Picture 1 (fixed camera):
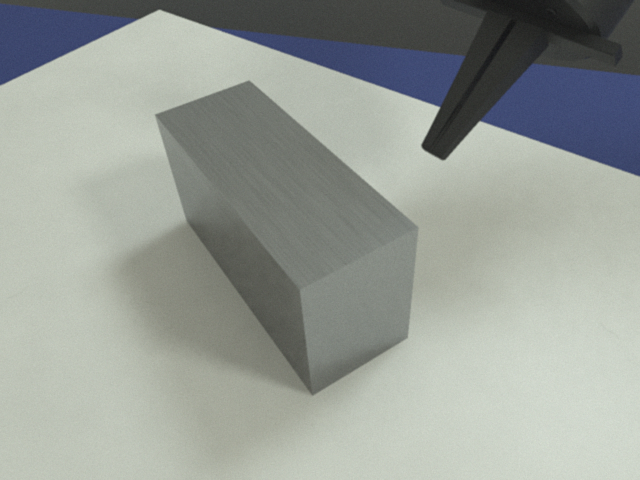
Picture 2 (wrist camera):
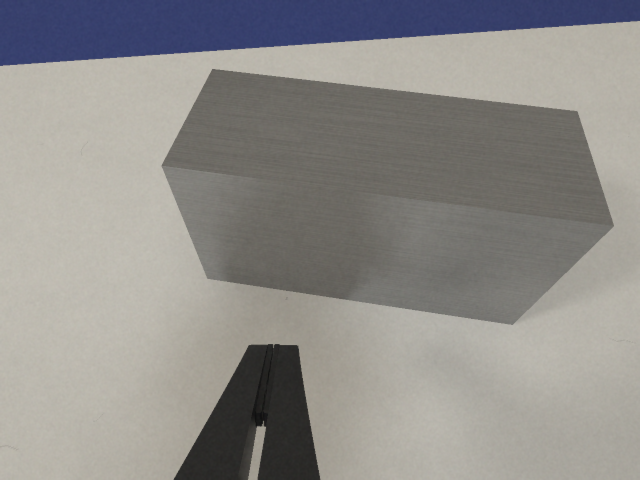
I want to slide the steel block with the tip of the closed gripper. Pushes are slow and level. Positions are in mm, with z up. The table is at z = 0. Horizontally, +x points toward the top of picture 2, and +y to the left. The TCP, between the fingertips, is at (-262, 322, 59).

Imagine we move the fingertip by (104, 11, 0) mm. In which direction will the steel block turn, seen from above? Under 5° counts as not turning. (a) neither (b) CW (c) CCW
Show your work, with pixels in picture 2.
The push goes from (274, 350) to (264, 110).
In picture 2, it goes mostly up.
The center of mass is at (371, 204). Projected to the push's height, it's at (378, 167).
The push's line passes left of the center of mass.
Pushing up, left of the center of mass, turns it clockwise.
Answer: b

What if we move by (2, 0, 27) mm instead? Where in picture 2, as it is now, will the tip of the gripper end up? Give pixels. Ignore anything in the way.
(266, 299)

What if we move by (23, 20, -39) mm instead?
(232, 327)
